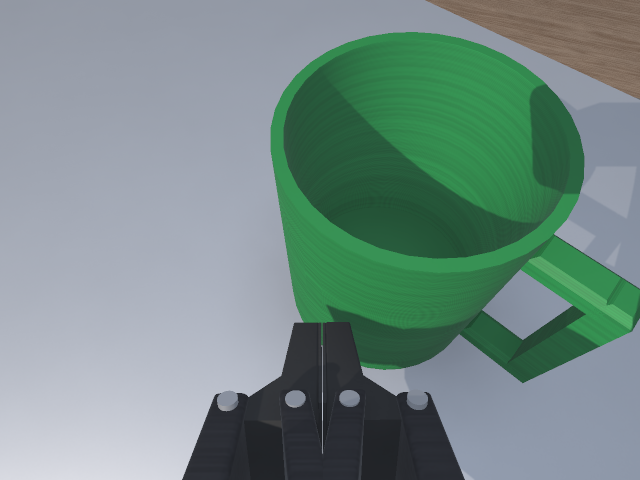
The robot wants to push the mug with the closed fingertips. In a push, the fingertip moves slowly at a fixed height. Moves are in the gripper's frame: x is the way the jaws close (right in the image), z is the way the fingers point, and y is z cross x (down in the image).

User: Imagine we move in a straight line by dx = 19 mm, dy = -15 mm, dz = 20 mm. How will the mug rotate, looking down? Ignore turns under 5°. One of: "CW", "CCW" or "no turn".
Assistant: no turn
